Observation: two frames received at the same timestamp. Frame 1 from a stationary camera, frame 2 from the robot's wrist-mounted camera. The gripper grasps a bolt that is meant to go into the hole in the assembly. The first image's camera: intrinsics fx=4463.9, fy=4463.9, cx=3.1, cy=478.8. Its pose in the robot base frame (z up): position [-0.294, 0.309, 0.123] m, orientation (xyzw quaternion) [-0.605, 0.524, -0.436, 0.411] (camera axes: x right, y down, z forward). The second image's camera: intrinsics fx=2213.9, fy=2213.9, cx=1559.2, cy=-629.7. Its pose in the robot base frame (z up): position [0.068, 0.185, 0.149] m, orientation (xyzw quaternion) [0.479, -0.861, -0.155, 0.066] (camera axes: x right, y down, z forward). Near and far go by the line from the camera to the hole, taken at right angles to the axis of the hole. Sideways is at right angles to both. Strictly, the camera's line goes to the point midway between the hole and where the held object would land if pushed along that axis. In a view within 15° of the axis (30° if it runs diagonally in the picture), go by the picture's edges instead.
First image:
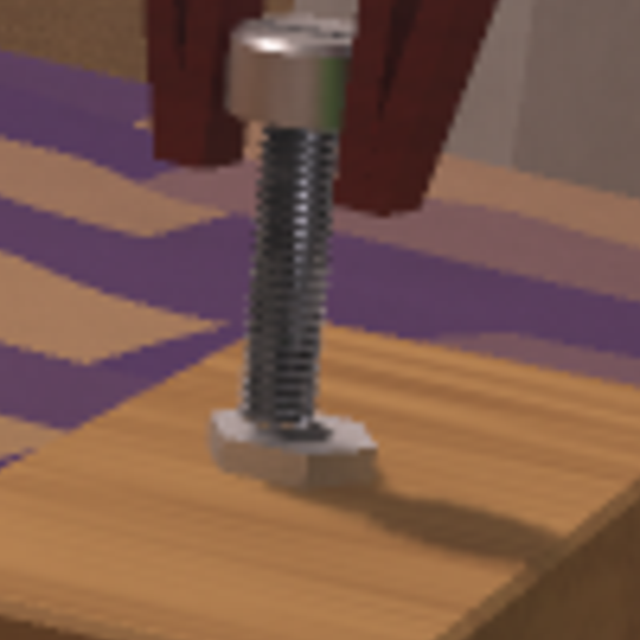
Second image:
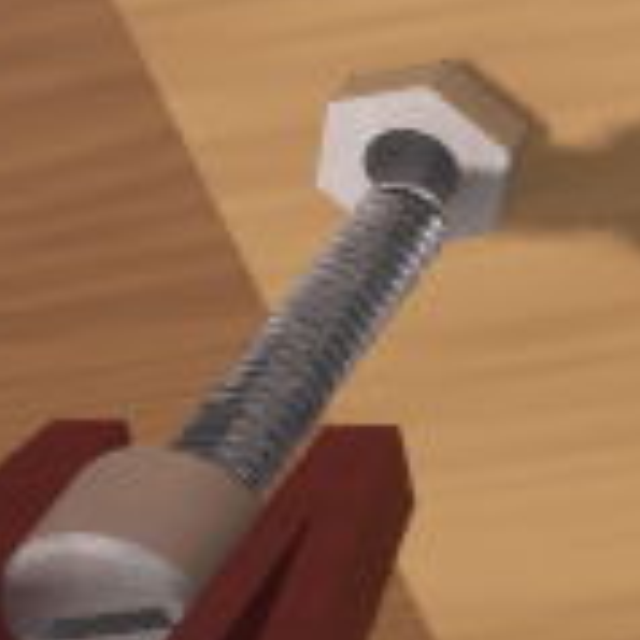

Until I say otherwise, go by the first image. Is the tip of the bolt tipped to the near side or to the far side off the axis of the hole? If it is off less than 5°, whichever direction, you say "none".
none
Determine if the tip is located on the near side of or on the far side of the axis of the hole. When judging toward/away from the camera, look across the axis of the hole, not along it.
Near side
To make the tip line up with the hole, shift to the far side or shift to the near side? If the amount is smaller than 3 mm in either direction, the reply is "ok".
ok
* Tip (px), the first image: [276, 417]
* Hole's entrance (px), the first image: [293, 429]
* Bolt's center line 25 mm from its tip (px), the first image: [304, 88]
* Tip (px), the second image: [407, 216]
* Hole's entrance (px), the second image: [412, 168]
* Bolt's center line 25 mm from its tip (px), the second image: [154, 553]
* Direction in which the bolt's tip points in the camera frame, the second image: [0.05, -0.36, 0.93]
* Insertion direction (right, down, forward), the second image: [0.04, -0.33, 0.94]
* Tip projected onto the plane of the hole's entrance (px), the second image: [418, 201]
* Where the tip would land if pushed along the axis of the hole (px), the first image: [274, 435]
